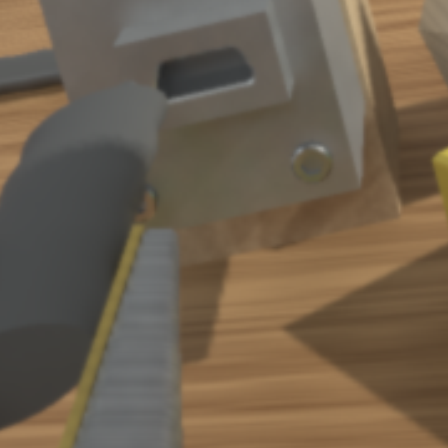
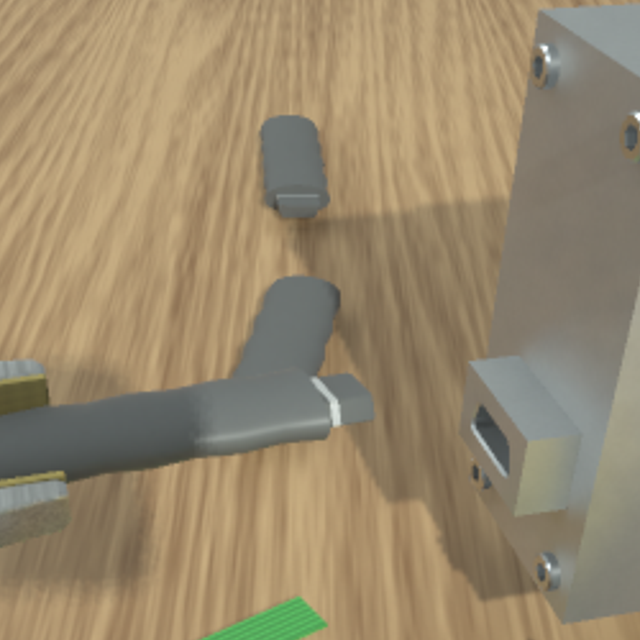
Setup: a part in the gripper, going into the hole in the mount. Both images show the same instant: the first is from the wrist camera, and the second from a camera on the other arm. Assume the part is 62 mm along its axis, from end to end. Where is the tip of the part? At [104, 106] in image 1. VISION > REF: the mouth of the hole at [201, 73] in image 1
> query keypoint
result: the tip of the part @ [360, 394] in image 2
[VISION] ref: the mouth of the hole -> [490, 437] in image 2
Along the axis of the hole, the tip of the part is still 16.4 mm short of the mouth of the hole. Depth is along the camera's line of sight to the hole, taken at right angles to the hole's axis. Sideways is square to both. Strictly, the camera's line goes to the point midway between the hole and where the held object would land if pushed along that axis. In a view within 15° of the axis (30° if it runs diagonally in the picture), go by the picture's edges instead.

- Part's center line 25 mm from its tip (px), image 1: [71, 192]
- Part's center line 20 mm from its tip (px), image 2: [223, 416]
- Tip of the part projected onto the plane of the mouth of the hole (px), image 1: [127, 62]
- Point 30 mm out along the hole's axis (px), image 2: [283, 465]
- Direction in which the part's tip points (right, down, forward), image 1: [-0.04, -0.18, 0.98]
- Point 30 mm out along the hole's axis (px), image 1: [168, 163]

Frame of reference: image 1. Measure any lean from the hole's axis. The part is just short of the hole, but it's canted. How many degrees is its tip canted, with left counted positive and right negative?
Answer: +3°
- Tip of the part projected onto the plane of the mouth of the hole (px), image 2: [469, 380]

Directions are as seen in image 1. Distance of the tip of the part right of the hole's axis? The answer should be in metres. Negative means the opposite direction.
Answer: -0.009

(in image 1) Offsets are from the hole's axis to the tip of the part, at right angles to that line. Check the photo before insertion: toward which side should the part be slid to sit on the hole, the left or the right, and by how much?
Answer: The right, 9 mm

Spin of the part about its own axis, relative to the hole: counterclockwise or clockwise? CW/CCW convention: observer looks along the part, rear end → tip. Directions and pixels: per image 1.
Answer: Counterclockwise

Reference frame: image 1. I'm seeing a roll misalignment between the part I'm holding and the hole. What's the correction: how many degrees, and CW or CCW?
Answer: 11° CW

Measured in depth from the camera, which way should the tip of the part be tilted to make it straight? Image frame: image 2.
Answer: Toward the camera

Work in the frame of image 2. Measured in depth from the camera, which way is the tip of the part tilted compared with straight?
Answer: Away from the camera
